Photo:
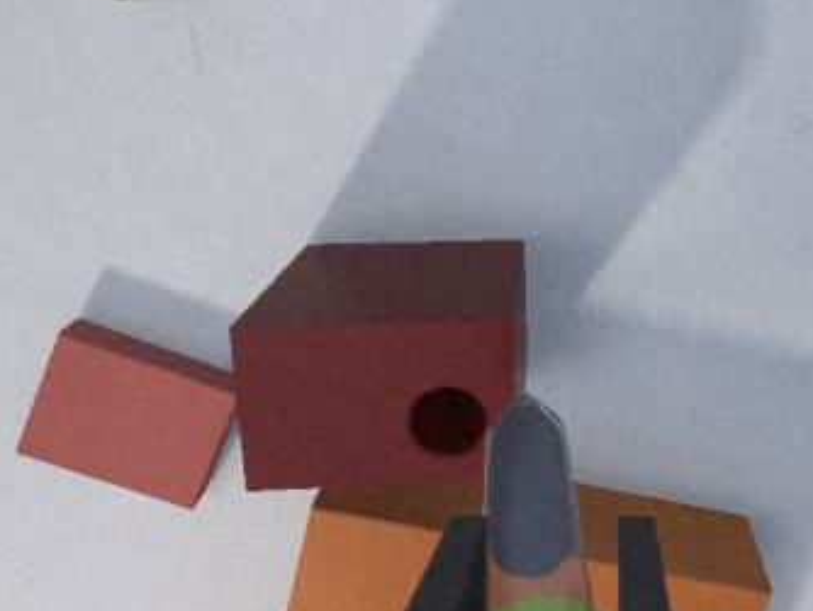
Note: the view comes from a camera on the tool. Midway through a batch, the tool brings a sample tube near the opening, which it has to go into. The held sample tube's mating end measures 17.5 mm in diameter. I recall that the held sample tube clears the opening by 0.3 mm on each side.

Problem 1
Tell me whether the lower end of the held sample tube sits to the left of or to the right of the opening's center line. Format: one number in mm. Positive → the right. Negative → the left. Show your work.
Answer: Tip at (524, 401), opening at (447, 423)
Gap along the axis ≈ 2.4 mm
Pushed straight in, it lands at (524, 395)
Its miss has a component of 71.1 px to the right
Scale that way ≈ 4.22 px/mm
Offset = 71.1 / 4.22 = 16.8 mm
Answer: 16.8
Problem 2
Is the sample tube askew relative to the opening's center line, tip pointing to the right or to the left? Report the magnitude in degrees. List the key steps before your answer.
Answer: Tip at (524, 401)
50 mm back along its center line: (534, 565)
If it were straight, that would be at (509, 569)
The difference has a component of 24.1 px to the right
At about 5.89 px/mm, that's 24.1 / 5.89 = 4.1 mm
Its back end leans asin(4.1 / 50) = 5° that way, so its tip points to the left
Answer: 5 degrees left
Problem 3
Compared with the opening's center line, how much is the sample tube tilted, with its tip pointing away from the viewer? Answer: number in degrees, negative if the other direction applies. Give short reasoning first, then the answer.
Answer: If it were straight, the sample tube would be seen about 32° from end-on
It's seen about 32° from end-on
Its back end leans 32 - 32 = 0°
Answer: 0
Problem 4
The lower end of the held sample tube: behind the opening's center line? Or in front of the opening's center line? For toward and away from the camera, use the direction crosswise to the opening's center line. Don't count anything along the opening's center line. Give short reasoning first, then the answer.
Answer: Tip at (524, 401), opening at (447, 423)
Gap along the axis ≈ 2.4 mm
Pushed straight in, it lands at (524, 395)
Its miss has a component of 37.8 px toward the viewer
Scale that way ≈ 3.82 px/mm
Offset = 37.8 / 3.82 = 9.9 mm
Answer: In front
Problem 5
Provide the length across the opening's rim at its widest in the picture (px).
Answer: 76
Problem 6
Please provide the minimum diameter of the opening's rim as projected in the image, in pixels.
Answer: 68
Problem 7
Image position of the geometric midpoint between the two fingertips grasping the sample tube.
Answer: (552, 577)
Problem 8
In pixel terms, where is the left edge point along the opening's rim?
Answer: (409, 418)
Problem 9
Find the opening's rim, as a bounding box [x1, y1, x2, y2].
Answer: [409, 389, 485, 457]
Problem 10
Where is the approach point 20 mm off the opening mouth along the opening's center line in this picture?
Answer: (433, 480)
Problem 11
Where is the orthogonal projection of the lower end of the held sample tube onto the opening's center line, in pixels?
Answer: (446, 429)
